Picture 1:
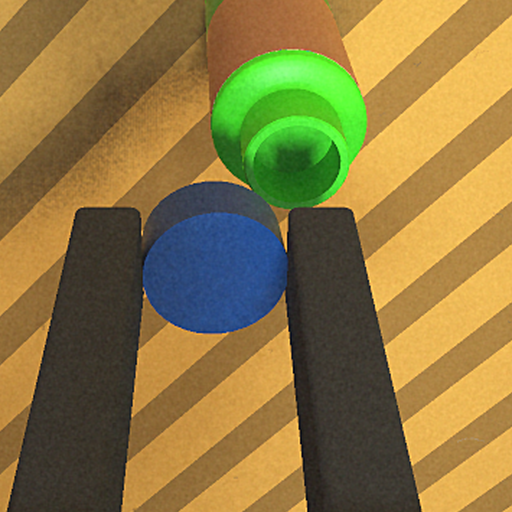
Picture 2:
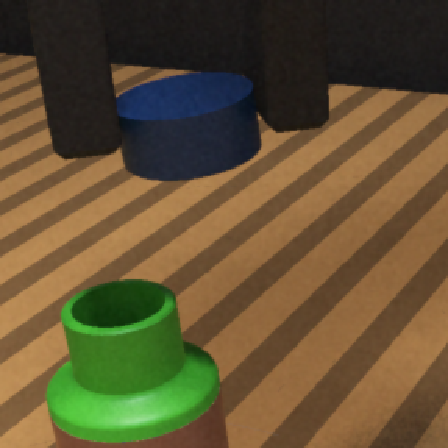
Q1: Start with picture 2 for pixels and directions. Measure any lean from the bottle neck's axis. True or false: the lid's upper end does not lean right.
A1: true
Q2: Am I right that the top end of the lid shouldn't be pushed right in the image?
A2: No
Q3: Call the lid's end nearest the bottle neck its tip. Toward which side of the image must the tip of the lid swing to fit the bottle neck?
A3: Left
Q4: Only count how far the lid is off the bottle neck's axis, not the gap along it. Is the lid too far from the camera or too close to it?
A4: Too far from the camera, by 2 mm.
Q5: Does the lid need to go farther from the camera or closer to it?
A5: Closer to the camera, by 2 mm.
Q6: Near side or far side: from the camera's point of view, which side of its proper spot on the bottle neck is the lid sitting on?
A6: Far side
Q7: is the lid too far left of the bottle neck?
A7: no
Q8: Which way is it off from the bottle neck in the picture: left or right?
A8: Right
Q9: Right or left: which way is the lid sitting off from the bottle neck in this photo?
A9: right
